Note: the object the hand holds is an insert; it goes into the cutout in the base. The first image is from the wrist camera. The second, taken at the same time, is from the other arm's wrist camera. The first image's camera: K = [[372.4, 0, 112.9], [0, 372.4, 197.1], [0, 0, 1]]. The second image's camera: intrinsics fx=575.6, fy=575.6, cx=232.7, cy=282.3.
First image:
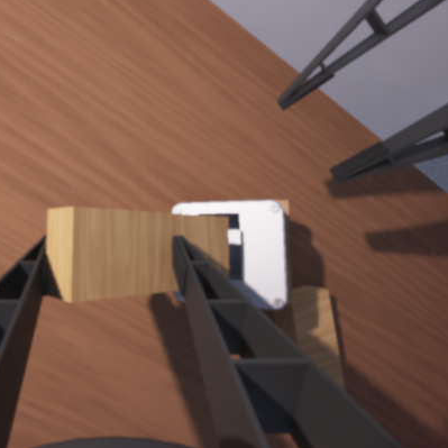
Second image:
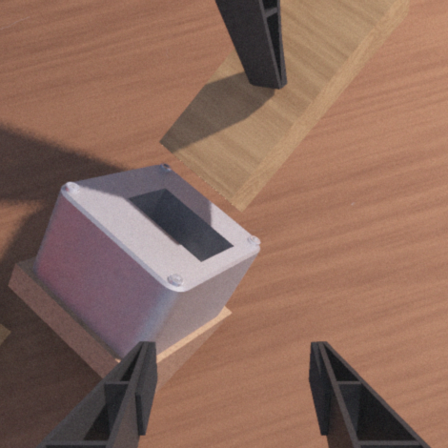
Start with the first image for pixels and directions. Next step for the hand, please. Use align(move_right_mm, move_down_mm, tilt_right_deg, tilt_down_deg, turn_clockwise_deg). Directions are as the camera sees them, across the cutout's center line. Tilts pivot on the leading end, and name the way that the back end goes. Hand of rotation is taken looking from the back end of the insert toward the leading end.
align(0.1, -1.7, 28, 1, 0)

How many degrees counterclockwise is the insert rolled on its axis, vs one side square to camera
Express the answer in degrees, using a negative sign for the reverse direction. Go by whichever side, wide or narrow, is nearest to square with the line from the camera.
-3

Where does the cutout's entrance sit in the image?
(219, 245)

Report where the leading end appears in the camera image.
(213, 249)

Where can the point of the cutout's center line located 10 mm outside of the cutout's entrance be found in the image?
(216, 246)

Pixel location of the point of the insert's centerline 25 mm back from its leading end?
(186, 250)

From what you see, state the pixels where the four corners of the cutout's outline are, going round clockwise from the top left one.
(197, 213), (239, 212), (241, 280), (199, 278)

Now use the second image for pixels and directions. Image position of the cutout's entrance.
(182, 222)

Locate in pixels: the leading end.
(201, 178)

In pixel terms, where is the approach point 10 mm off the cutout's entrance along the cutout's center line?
(190, 205)

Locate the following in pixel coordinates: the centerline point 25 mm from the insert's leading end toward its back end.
(237, 133)

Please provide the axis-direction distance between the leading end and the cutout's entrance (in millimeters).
24.1

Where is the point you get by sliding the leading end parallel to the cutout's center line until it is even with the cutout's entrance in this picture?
(179, 220)

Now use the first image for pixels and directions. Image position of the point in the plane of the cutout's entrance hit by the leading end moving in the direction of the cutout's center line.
(219, 248)

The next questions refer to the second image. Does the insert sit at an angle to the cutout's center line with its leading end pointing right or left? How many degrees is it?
12° left

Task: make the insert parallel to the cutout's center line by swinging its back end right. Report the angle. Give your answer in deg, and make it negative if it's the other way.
-12

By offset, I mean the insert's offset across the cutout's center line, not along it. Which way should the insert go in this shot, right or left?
It should go right.

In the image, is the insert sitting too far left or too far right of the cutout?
Left
